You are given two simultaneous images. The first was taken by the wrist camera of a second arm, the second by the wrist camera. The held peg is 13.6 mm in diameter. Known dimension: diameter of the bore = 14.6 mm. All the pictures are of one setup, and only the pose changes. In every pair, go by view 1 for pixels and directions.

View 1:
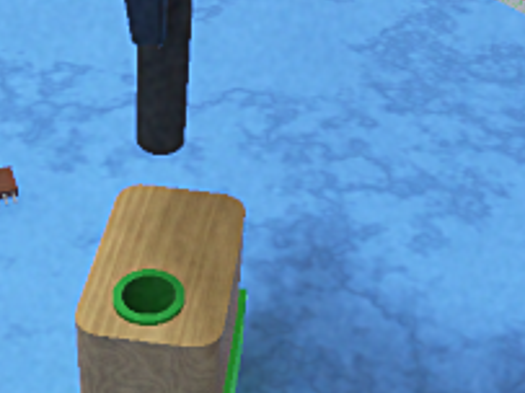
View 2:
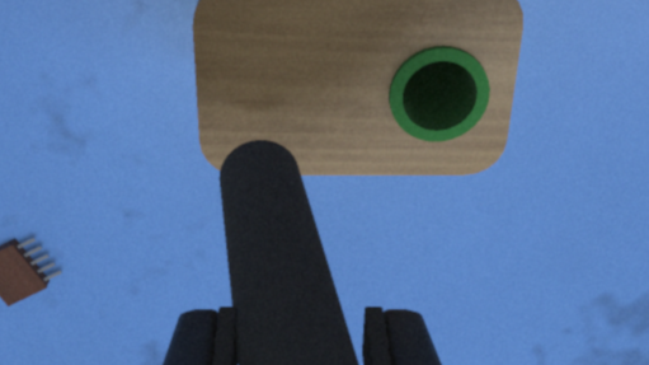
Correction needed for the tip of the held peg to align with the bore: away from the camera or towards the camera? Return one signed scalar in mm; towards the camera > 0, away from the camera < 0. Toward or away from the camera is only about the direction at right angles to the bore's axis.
+34.6
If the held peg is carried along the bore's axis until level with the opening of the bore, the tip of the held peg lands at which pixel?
(159,209)
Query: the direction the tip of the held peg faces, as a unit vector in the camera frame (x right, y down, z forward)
[-0.11, 0.72, 0.69]
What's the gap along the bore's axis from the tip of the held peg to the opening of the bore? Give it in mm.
25.6 mm

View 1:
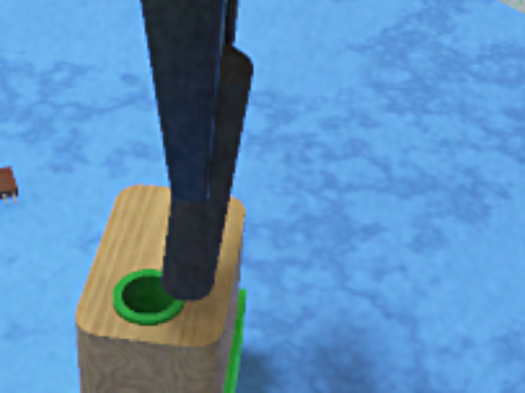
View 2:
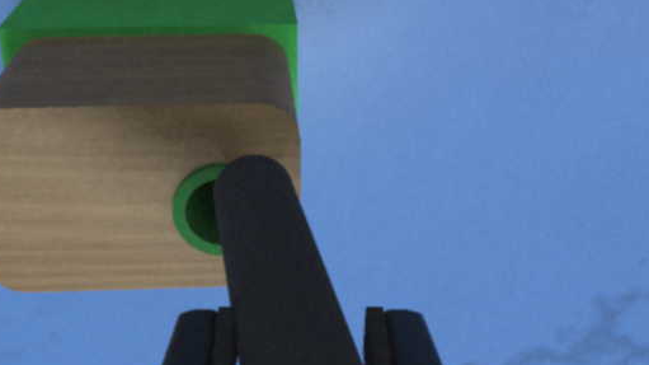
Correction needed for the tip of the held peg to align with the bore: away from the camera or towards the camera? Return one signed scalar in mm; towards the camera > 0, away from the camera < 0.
-7.5
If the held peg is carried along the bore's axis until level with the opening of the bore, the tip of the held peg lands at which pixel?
(185,315)
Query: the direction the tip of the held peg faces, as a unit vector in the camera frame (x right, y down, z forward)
[-0.16, 0.73, 0.67]
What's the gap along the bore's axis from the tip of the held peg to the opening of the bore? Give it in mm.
12.0 mm

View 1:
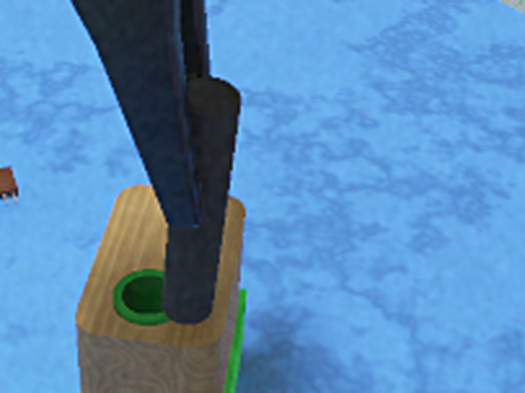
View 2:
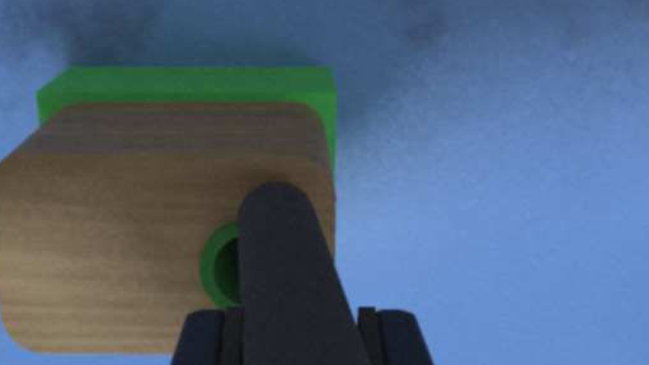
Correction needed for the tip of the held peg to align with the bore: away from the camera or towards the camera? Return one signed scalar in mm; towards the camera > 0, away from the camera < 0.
-6.0
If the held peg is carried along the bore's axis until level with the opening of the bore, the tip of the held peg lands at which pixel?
(186,311)
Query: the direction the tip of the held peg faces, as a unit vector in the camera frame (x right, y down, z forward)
[-0.13, 0.74, 0.66]
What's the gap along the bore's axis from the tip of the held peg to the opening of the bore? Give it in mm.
1.8 mm

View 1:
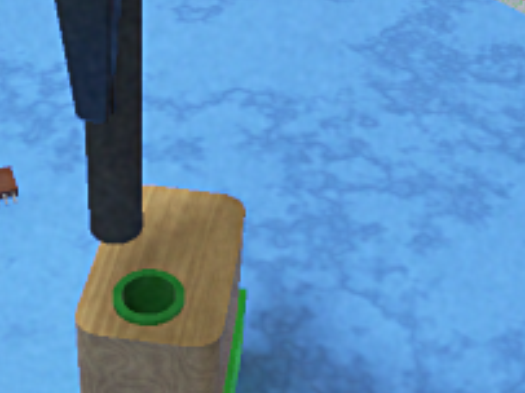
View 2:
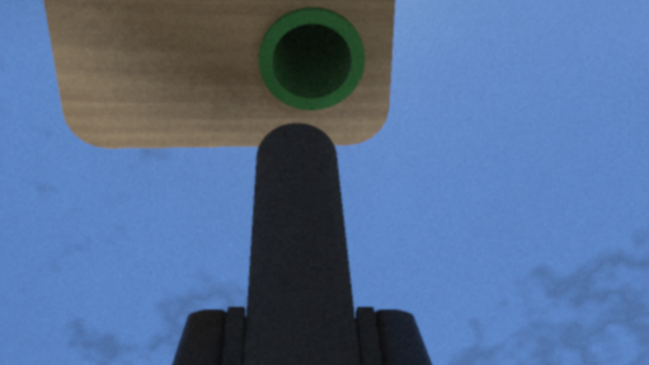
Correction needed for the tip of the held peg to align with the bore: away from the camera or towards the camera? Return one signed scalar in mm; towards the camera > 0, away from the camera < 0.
+5.0
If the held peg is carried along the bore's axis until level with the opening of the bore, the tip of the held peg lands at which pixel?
(117,282)
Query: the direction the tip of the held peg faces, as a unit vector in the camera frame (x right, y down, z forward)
[-0.08, 0.80, 0.60]
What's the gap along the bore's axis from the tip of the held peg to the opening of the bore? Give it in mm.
19.2 mm
